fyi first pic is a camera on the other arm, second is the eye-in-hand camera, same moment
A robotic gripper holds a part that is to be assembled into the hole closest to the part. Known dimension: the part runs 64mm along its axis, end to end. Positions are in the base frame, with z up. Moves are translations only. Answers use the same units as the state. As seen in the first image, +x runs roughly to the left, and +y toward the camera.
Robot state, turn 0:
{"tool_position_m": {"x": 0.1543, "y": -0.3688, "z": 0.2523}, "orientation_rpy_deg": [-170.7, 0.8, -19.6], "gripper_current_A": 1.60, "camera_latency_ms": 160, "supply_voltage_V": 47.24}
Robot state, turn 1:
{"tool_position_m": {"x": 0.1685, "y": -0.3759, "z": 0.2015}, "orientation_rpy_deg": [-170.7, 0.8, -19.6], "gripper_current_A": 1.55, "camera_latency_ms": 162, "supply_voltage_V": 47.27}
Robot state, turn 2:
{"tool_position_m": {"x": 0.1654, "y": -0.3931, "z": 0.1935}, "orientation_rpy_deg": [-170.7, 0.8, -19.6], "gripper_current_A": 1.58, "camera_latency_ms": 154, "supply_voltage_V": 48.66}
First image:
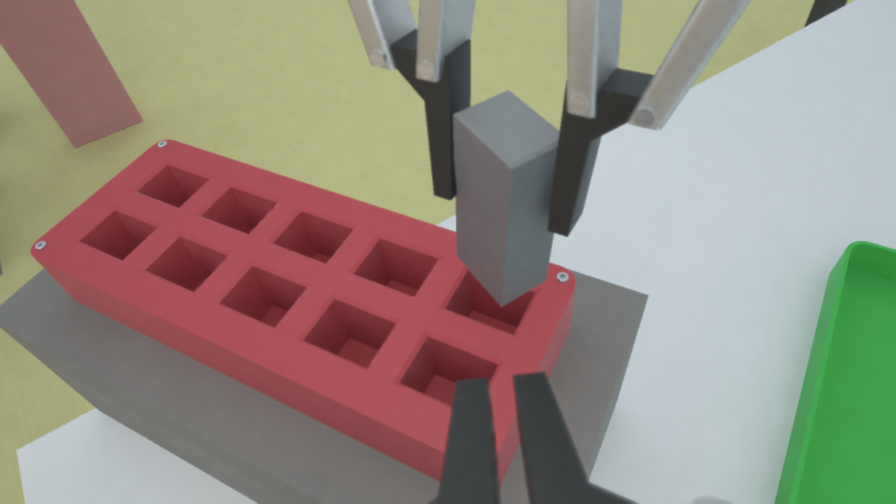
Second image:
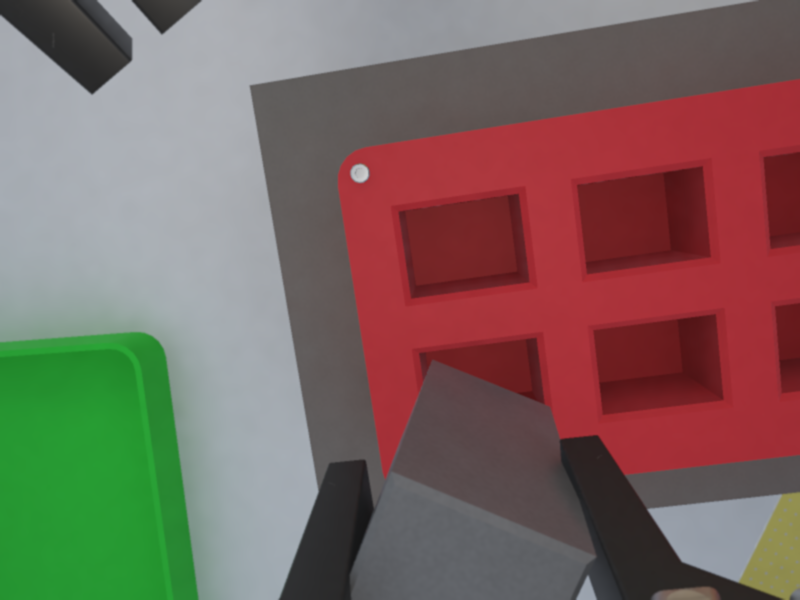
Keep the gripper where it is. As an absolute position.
{"x": 0.1654, "y": -0.3931, "z": 0.1935}
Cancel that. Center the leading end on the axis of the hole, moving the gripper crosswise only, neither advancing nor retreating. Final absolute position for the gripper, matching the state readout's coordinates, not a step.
{"x": 0.1693, "y": -0.3914, "z": 0.1935}
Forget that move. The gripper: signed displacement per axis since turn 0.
{"x": 0.0111, "y": -0.0243, "z": -0.0588}
